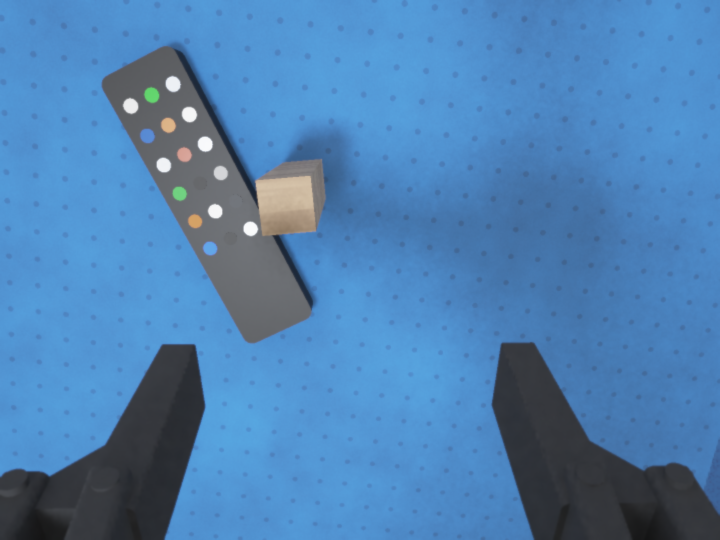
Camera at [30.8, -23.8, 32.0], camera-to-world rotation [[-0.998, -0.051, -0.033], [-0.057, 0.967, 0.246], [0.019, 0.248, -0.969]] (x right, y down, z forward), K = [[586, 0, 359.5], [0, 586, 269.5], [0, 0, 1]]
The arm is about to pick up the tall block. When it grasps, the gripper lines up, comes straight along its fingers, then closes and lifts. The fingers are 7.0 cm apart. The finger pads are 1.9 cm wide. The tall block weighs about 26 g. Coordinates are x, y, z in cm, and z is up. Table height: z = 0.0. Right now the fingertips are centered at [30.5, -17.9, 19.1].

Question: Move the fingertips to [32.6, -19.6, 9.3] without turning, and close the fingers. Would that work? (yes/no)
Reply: yes

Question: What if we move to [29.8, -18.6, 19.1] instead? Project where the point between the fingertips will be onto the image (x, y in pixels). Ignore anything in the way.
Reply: [378, 348]

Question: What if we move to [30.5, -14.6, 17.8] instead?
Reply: [342, 464]

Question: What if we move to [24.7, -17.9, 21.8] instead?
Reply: [641, 446]
